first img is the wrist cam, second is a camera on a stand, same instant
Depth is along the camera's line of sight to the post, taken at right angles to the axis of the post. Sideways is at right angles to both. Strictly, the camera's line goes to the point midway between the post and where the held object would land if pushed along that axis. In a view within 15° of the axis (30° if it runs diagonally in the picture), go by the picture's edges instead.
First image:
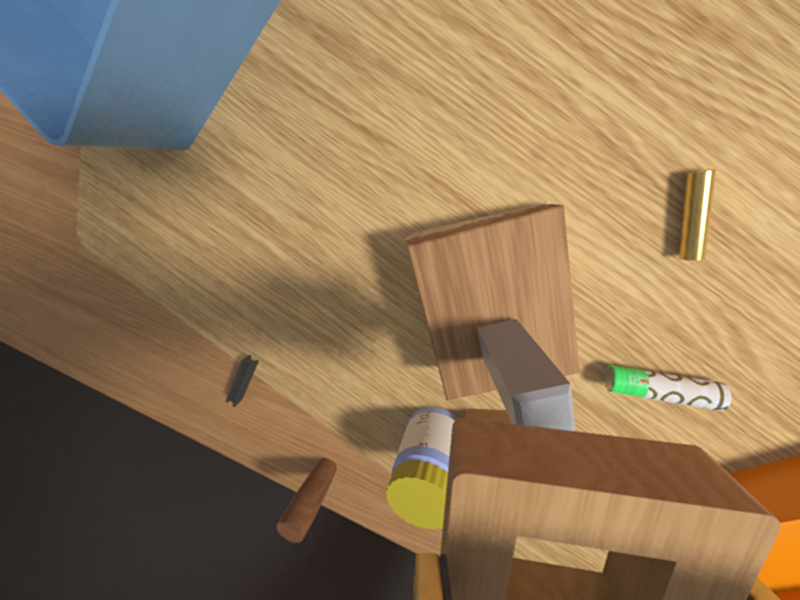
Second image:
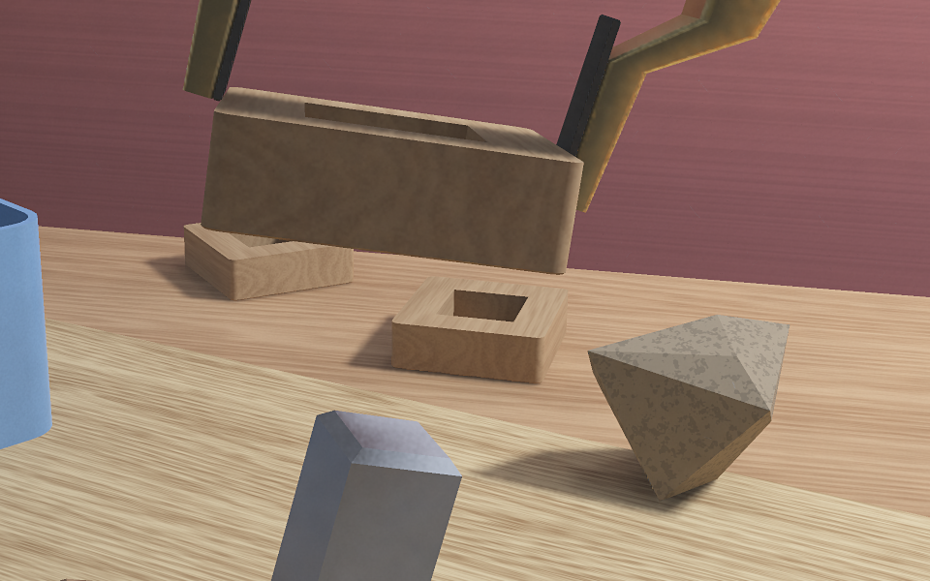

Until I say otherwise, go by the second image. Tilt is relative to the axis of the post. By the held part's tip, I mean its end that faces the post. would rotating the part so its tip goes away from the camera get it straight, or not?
yes
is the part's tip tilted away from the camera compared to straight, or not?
no
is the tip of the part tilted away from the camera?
no
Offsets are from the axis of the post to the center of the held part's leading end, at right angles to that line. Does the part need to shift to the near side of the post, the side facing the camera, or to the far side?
far
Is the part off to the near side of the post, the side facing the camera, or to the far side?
near
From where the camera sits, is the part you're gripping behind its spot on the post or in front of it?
In front
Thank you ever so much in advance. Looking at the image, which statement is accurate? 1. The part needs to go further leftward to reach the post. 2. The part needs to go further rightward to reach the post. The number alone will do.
2
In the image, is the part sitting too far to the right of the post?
No
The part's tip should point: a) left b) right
a
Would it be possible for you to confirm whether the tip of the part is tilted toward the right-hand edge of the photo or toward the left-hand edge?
It is tilted toward the right-hand edge.
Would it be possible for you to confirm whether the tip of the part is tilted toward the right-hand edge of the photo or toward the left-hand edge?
It is tilted toward the right-hand edge.
